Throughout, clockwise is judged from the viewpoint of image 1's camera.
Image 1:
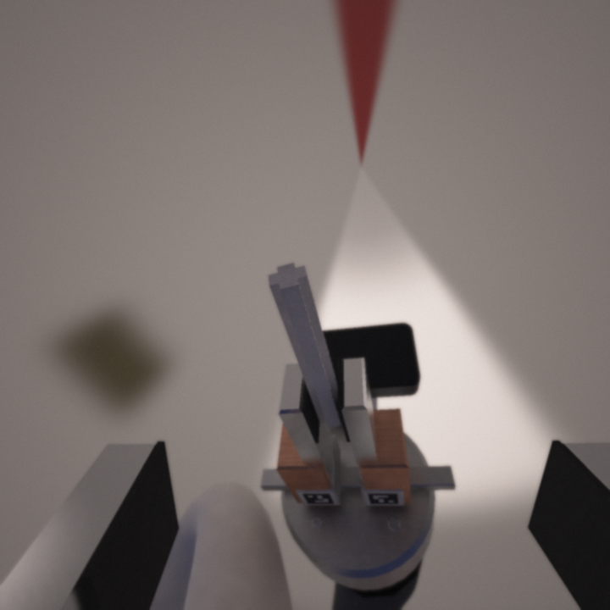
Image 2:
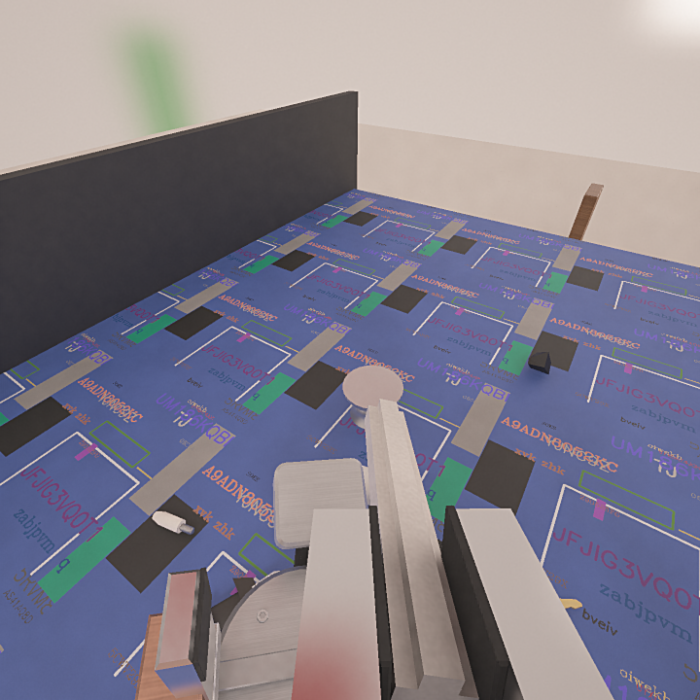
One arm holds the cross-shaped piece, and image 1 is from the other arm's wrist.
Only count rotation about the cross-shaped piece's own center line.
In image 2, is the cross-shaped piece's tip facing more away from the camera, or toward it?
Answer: Away
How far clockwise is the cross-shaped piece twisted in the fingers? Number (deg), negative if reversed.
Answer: -12
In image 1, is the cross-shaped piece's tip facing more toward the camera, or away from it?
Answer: Toward
